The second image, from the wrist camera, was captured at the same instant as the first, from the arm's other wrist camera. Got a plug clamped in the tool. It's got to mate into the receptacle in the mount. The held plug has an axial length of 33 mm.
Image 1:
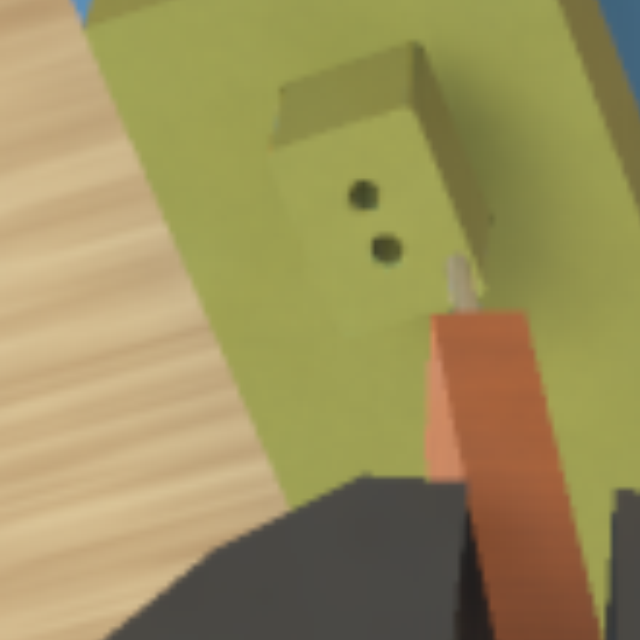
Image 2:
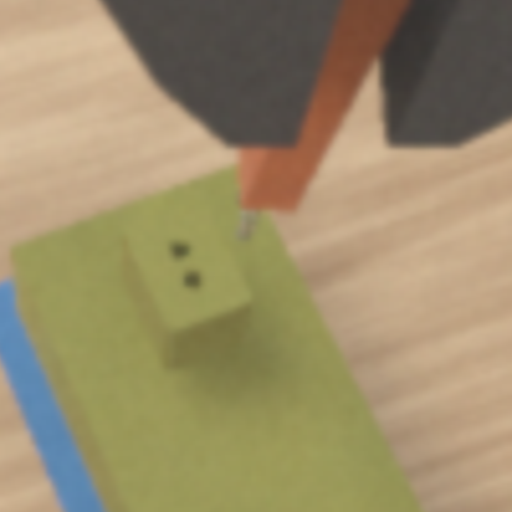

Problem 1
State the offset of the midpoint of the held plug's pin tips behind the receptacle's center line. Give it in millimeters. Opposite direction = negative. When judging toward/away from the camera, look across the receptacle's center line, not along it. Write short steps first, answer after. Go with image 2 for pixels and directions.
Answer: Image 2: tip at (242, 217), receptacle at (186, 264)
Image 1: tip at (455, 294), receptacle at (376, 224)
Let g be the gap along the axis, d the offset away from image 2's camera, and s the offset to the right in image 2
s ≈ 3.4 mm
In image 2 it looks 3.5 mm out along the axis: 0.45 g + 0.89 d - 0.03 s = 3.5
In image 1 it looks 2.3 mm out along the axis: 0.41 g - 0.91 d + 0.04 s = 2.3
Solving: g = 6.7 mm, d = 0.6 mm
=> +0.6

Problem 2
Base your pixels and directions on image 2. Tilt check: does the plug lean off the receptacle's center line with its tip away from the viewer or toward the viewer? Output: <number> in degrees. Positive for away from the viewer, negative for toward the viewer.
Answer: +1

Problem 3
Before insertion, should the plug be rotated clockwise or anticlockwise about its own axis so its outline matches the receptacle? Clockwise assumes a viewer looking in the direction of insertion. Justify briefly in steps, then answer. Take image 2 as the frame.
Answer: Across its tip, its midline runs from (235, 216) to (249, 217)
Matched to the receptacle, that would run from (236, 219) to (248, 214)
So it's rolled about 23° clockwise
=> anticlockwise

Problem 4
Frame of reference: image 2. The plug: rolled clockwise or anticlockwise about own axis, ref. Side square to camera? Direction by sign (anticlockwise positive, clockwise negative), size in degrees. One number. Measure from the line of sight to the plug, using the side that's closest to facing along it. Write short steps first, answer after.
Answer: Across its tip, its midline runs from (235, 216) to (249, 217)
Square to the camera, that would run from (236, 213) to (248, 220)
So it's rolled about 24° anticlockwise
=> +24

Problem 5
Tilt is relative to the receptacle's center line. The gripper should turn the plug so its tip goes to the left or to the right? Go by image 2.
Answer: So the tip goes to the right.
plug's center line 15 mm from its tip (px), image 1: (496, 486)
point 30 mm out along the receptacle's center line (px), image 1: (328, 581)
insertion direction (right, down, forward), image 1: [0.06, -0.44, 0.90]
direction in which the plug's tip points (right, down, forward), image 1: [-0.07, -0.48, 0.88]
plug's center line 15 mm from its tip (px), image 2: (294, 108)
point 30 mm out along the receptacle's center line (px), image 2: (208, 20)
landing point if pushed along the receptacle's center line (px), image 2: (235, 261)
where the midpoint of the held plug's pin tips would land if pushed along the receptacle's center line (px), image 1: (462, 224)

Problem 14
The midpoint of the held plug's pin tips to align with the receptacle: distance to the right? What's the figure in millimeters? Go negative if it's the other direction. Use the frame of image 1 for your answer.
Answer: -3.5

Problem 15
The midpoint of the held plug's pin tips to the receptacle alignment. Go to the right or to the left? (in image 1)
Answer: left
